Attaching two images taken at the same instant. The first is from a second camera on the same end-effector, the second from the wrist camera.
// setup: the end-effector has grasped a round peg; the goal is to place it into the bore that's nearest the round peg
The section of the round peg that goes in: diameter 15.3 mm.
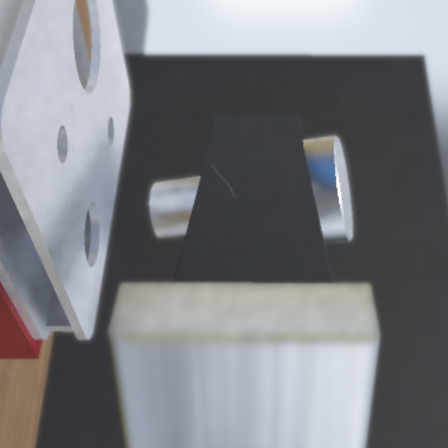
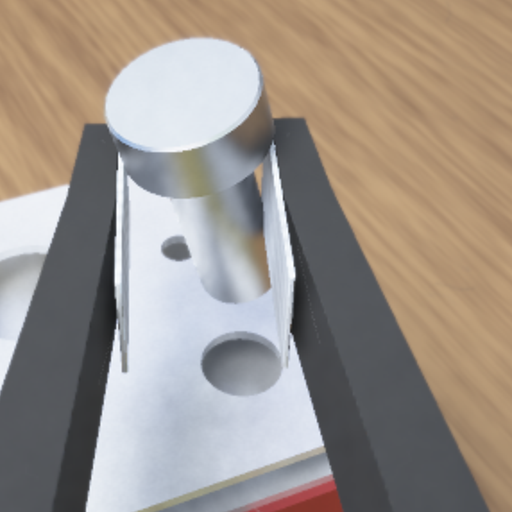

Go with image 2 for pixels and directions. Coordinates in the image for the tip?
(239, 270)
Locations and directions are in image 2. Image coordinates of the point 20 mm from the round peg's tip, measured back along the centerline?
(217, 202)
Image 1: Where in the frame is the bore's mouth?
(92, 234)
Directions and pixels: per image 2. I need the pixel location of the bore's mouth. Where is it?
(241, 362)
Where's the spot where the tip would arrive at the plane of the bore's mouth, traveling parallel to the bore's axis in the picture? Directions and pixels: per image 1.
(100, 211)
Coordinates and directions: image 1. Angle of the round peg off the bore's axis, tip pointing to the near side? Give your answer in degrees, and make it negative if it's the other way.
-12
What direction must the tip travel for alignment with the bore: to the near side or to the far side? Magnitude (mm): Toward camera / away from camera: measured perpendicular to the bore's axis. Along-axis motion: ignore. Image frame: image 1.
7.7 mm to the near side
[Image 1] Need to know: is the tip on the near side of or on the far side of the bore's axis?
Far side
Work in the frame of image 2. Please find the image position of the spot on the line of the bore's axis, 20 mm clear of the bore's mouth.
(244, 291)
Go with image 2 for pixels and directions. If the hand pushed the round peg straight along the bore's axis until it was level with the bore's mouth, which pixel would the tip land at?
(237, 324)
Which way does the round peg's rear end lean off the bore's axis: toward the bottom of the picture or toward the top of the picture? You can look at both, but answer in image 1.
Up
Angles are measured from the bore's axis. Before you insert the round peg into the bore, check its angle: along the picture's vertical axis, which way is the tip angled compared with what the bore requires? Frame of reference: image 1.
Down
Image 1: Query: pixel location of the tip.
(160, 211)
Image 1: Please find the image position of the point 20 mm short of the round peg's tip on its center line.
(236, 202)
